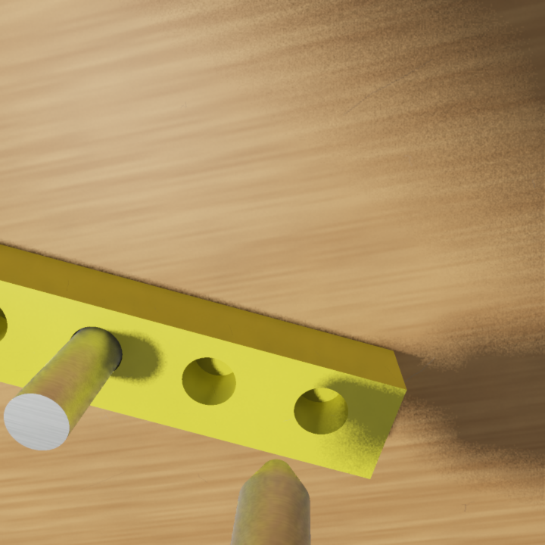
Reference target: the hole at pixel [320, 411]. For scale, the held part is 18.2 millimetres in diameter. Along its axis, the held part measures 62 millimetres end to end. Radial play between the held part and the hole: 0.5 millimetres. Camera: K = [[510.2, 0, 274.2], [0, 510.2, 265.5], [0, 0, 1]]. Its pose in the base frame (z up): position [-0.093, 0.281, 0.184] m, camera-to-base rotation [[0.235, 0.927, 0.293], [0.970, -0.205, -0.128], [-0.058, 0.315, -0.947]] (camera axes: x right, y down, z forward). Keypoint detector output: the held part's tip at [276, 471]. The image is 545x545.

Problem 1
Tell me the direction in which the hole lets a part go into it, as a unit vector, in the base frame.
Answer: [0.00, 0.00, -1.00]

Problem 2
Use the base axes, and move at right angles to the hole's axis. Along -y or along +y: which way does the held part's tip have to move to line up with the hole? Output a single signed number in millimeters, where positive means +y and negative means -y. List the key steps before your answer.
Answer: Move right ≈ 13.4 mm, along [0.23, 0.97, 0.00]
Move to the far side ≈ 8.6 mm, along [0.97, -0.23, 0.00]
y: 13.4 × 0.97 + 8.6 × -0.23 = 11.0 mm
Answer: +11.0

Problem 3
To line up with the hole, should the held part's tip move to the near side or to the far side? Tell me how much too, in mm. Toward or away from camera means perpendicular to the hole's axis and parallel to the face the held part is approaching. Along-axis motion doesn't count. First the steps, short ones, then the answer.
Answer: Tip at [276, 471], hole at [320, 411]
Gap along the axis ≈ 41.3 mm
Pushed straight in, it lands at [283, 389]
Its miss has a component of 21.2 px to the near side
Scale that way ≈ 2.46 px/mm
Offset = 21.2 / 2.46 = 8.6 mm
Answer: far side, 8.6 mm

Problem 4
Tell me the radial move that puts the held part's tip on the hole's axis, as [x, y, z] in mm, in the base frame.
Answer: [11.5, 11.1, 0.0]
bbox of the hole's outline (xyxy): [294, 387, 348, 434]
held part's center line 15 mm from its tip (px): [273, 513]
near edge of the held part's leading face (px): [276, 459]
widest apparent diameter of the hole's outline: 54 px
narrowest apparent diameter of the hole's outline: 46 px
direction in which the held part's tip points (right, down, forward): [0.06, -0.31, 0.95]
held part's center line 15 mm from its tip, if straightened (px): [273, 513]
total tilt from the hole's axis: 0°
